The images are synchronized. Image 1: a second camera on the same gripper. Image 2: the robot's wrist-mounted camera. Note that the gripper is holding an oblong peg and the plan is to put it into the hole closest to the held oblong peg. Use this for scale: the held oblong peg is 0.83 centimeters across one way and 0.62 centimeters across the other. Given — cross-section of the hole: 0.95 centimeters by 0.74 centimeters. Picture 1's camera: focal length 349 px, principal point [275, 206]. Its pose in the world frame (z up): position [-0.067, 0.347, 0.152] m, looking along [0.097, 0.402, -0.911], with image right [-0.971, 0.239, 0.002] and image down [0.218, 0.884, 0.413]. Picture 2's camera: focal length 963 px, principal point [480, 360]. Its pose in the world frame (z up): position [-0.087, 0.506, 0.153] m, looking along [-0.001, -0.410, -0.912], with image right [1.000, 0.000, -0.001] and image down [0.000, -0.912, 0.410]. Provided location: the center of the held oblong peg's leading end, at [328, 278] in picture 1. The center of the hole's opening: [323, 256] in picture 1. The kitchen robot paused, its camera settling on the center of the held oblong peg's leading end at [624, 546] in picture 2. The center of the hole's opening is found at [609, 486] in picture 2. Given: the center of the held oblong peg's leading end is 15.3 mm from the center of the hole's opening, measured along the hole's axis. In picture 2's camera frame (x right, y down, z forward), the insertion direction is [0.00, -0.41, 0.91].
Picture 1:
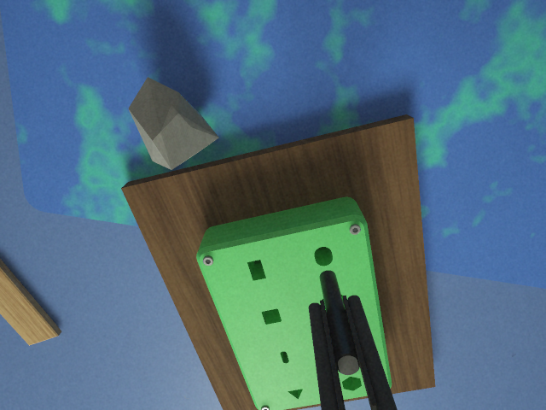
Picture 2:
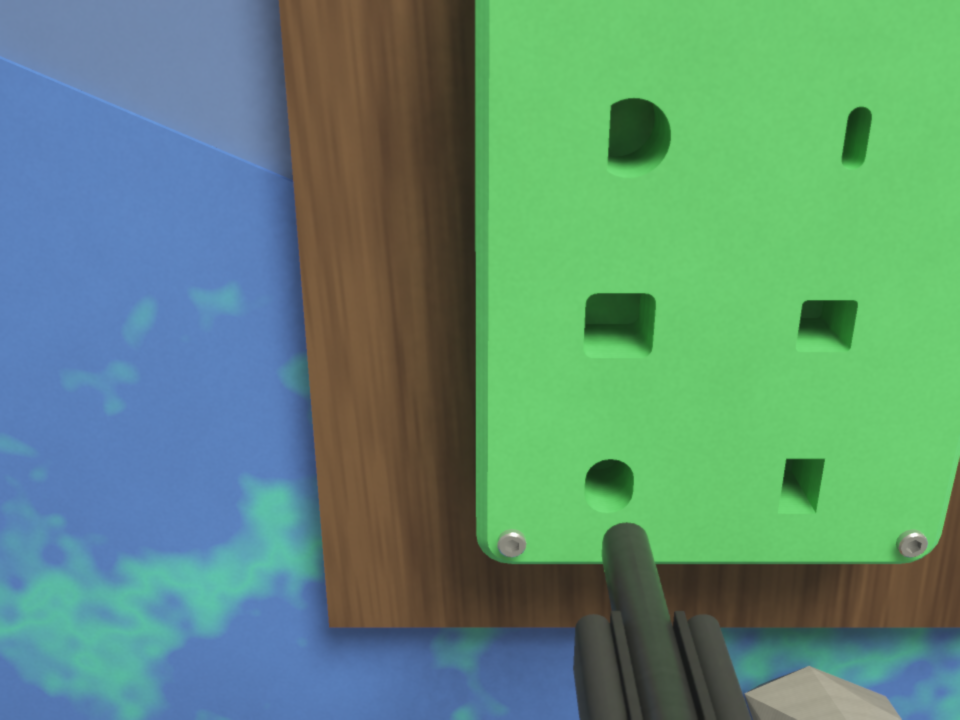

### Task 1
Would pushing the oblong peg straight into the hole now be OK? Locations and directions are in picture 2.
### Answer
Yes. It's lined up and straight, so guide it straight in.
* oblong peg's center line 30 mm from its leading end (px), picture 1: [342, 339]
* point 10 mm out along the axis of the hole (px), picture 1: [326, 270]
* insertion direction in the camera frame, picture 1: [0.00, -0.41, 0.91]
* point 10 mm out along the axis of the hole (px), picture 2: [617, 523]
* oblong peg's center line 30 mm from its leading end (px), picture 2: [661, 709]
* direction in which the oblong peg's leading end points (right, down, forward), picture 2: [0.00, -0.41, 0.91]
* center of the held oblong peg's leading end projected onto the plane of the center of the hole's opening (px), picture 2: [610, 486]
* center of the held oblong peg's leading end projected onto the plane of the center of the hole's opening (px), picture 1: [323, 256]
